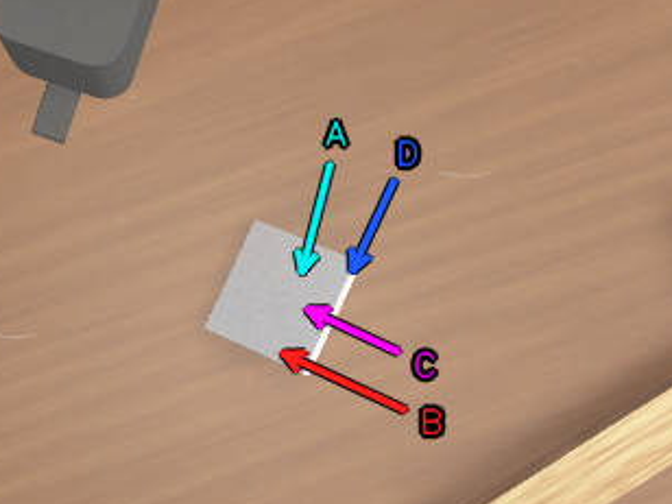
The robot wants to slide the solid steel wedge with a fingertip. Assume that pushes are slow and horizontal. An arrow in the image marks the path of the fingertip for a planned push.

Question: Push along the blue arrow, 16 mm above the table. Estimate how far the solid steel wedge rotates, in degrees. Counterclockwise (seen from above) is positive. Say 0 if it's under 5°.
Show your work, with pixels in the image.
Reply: The push goes from (394, 181) to (352, 269).
In the image, it goes mostly down.
The center of mass is at (293, 302).
The push's line passes right of the center of mass.
Pushing down, right of the center of mass, turns it clockwise.
Answer: -8
